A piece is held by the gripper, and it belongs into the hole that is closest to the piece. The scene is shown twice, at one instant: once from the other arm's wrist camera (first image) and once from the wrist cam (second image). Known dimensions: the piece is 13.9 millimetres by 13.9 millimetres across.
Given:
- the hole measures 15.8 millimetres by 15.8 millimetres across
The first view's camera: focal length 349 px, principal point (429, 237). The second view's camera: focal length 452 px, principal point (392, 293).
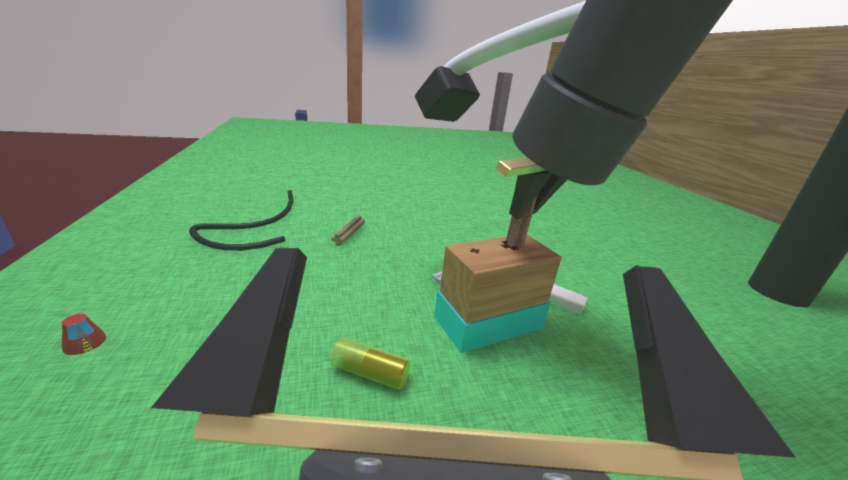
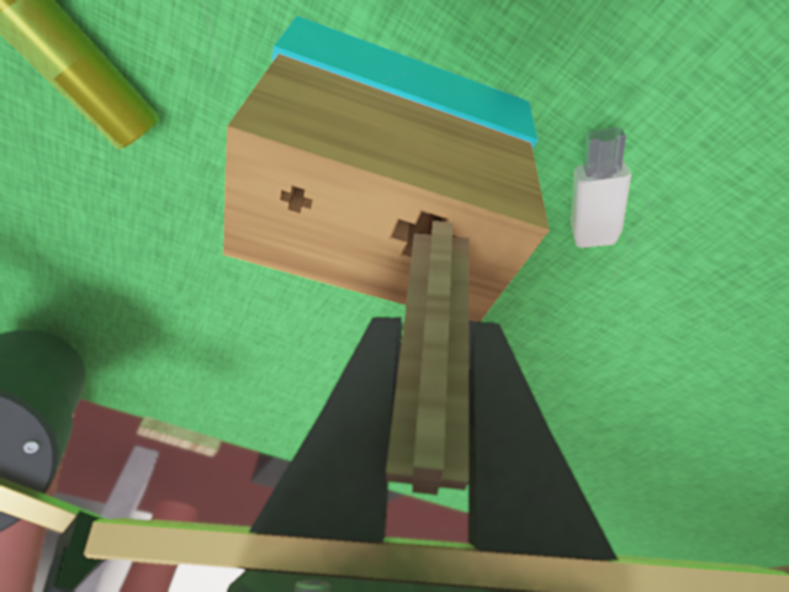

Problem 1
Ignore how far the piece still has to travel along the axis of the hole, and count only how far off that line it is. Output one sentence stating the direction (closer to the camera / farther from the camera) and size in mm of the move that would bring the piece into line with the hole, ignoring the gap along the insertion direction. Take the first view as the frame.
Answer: Move it 4 mm closer to the camera.
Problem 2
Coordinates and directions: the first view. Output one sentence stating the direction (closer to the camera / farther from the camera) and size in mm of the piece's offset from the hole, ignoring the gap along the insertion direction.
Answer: The piece is 4 mm farther from the camera.
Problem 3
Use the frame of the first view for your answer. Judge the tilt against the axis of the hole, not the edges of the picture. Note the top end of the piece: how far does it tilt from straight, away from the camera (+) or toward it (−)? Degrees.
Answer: -2°
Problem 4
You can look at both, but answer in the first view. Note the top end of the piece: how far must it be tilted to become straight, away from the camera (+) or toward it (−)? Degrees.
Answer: 2°
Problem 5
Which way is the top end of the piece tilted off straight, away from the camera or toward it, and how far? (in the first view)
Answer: Toward the camera, 2 degrees
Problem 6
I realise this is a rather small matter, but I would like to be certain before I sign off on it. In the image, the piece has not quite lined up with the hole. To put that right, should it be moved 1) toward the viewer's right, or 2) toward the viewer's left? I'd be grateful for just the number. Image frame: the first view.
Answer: 2
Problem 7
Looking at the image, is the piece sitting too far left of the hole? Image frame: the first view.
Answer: No
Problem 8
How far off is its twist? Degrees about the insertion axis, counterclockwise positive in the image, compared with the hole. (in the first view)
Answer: +17
